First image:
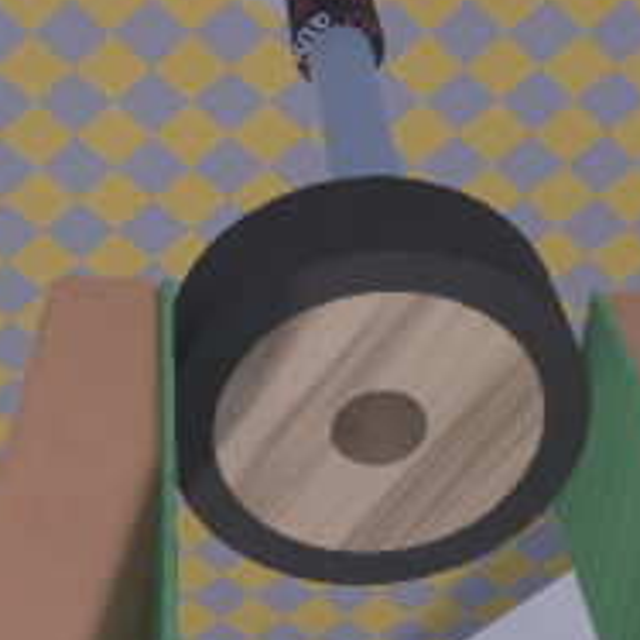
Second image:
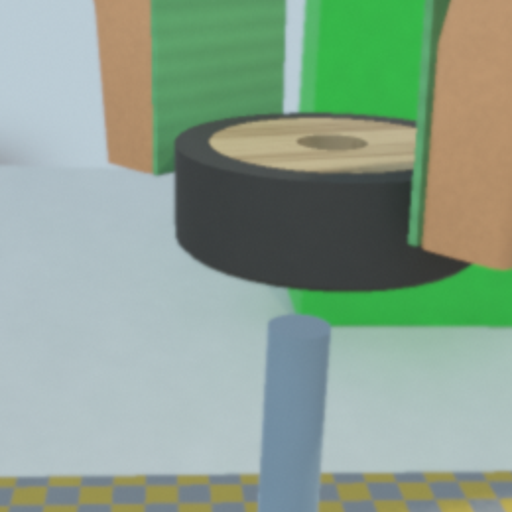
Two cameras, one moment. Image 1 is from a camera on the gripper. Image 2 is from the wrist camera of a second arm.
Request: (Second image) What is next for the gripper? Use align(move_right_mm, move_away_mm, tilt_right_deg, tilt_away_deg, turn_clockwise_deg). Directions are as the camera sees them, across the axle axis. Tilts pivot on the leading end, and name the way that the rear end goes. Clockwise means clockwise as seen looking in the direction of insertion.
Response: align(-2.8, 2.2, 2, 1, 0)
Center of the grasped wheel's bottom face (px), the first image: [361, 339]
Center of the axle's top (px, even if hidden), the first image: [381, 258]
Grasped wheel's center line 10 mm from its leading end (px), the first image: [376, 412]
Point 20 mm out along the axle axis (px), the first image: [410, 395]
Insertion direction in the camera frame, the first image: [-0.04, -0.45, 0.89]
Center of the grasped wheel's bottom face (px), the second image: [328, 238]
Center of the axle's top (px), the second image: [299, 326]
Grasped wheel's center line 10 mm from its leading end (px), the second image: [331, 158]
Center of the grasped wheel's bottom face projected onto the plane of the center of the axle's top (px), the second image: [321, 334]
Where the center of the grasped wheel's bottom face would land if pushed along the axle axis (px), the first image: [347, 256]
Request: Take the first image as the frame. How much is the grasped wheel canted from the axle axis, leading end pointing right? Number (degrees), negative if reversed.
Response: -1
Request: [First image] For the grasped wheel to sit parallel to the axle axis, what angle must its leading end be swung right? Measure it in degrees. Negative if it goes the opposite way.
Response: +1
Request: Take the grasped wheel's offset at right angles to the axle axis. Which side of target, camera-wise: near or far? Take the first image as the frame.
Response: Near.
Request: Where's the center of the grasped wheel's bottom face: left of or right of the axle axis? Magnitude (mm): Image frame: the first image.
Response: 3 mm left
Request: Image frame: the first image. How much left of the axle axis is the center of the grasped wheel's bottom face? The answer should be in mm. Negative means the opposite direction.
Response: +3
